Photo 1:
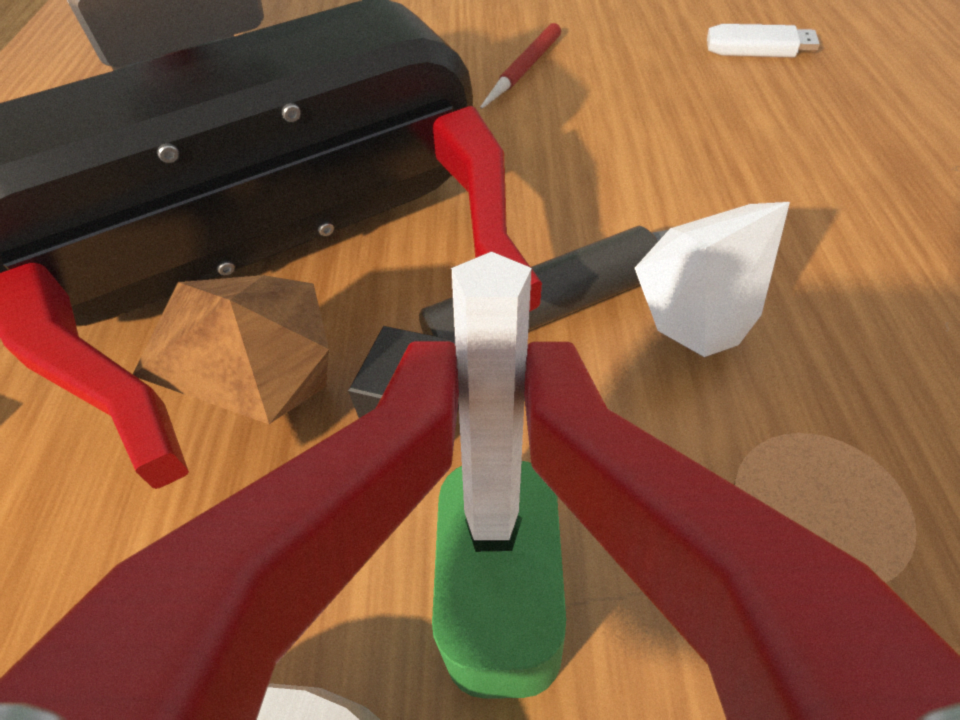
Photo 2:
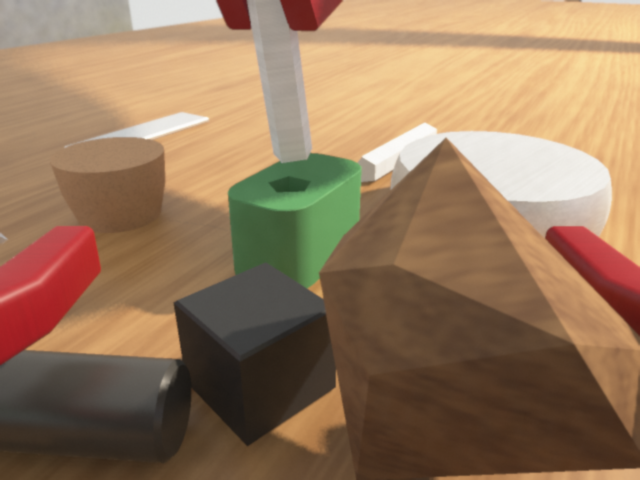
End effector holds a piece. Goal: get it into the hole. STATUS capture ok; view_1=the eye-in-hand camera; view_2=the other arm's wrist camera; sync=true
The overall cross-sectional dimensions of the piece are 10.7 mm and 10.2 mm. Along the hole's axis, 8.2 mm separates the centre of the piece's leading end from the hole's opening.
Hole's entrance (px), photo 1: (493, 527)
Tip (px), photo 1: (491, 519)
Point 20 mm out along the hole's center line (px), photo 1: (488, 481)
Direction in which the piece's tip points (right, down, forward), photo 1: [0.00, 0.73, 0.69]
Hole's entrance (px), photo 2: (289, 184)
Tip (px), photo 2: (293, 153)
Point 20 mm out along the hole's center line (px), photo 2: (288, 112)
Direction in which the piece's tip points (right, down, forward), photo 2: [0.11, 0.82, 0.56]
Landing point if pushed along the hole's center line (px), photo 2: (293, 182)
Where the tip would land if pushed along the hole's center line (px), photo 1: (493, 536)

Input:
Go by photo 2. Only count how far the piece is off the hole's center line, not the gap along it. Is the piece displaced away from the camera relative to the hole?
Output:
Yes

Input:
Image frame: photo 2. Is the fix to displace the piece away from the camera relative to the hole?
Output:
No

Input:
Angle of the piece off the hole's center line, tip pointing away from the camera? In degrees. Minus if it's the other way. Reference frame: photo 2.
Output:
5

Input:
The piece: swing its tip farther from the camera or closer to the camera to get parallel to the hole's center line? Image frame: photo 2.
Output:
Closer

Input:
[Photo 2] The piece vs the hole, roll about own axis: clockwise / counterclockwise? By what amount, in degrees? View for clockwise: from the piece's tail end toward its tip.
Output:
0°

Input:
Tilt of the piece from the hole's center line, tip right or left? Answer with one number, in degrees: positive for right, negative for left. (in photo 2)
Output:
7

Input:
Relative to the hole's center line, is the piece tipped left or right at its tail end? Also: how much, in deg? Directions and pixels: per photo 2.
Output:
Left, 7°
